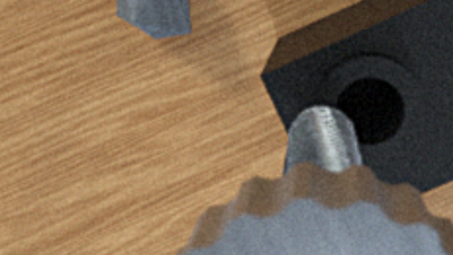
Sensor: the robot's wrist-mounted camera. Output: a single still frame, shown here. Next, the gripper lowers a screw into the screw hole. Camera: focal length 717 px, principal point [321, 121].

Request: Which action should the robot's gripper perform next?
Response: Shift the screw 14 mm right and 7 mm toward the top of the picture. Then push it straight in.
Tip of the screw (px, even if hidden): [322, 137]
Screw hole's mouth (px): [370, 111]
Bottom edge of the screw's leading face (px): [322, 167]
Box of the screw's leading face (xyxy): [291, 107, 352, 167]
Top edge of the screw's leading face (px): [322, 107]
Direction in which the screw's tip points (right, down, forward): [0.00, -0.23, 0.97]
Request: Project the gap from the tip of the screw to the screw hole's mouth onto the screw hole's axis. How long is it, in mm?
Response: Can't tell exactly when looking along the axis: about 0 to 18 mm. A side view would help.
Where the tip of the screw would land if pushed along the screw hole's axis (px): [322, 135]
